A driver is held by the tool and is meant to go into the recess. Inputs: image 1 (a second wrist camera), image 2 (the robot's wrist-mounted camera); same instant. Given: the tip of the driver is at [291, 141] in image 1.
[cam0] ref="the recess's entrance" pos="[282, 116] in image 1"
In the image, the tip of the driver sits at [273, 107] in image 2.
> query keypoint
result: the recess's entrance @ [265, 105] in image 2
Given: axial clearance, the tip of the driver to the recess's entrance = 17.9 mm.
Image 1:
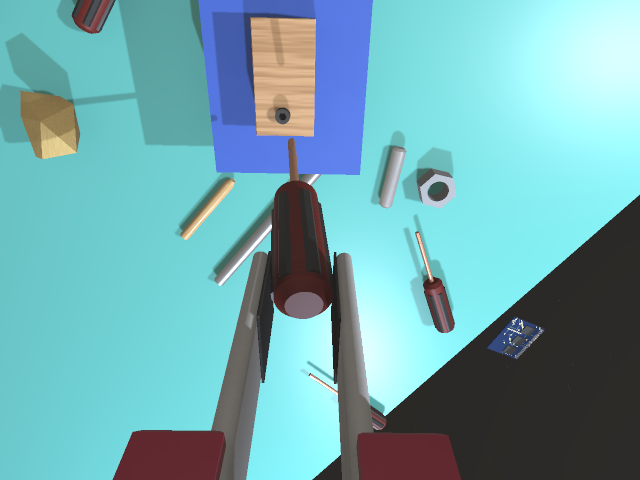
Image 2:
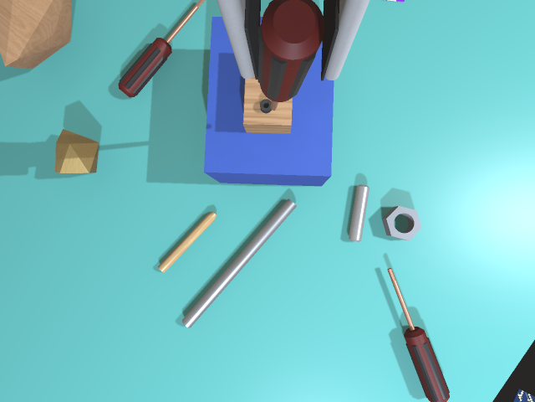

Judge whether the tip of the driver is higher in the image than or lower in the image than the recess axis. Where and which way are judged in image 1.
lower
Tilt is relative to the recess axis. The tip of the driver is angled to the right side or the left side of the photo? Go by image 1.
It is angled to the left side.
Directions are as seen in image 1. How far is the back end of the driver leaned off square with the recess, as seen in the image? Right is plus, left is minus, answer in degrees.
4.6°
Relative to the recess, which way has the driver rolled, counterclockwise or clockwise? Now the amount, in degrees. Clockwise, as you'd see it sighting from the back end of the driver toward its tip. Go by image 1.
Hard to tell from this view: somewhere between 19.0 degrees clockwise and 14.0 degrees counterclockwise. I'd look again from closer, or from another side.
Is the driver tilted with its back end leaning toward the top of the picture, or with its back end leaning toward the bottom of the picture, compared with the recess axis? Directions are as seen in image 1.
down
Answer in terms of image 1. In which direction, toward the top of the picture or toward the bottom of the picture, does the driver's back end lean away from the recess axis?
down
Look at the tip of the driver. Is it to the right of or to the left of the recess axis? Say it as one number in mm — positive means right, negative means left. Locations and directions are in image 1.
+5.5
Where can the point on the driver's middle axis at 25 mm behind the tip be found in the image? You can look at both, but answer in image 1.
[293, 164]
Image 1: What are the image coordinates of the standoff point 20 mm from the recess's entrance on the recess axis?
[279, 125]
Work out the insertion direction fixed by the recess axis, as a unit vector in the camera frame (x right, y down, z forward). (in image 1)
[0.00, -0.49, 0.87]
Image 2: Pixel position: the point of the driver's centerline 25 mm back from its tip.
[275, 97]
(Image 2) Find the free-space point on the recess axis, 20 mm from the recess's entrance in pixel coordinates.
[264, 92]
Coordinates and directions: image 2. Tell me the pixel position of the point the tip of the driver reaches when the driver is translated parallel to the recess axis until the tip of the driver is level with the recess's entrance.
[274, 117]
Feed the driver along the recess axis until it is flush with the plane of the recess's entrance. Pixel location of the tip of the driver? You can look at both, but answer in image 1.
[293, 132]
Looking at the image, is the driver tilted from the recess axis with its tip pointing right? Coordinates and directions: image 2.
no
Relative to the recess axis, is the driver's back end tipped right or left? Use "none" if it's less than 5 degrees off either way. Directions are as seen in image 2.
none
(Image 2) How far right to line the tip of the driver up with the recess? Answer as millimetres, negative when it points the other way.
-4.4
